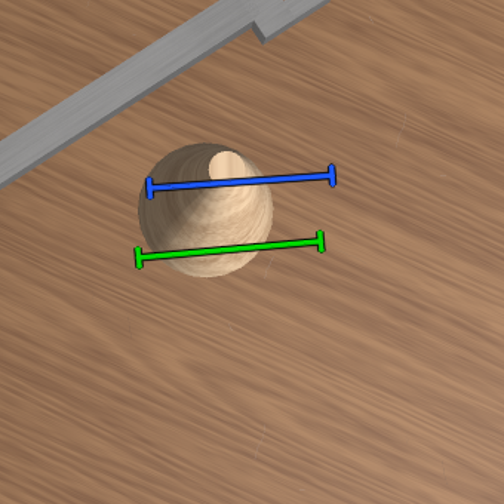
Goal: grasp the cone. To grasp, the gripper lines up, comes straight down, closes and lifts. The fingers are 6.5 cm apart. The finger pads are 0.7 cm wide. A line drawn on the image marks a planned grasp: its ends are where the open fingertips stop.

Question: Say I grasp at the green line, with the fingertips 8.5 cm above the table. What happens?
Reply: The fingers miss it, and close on air.
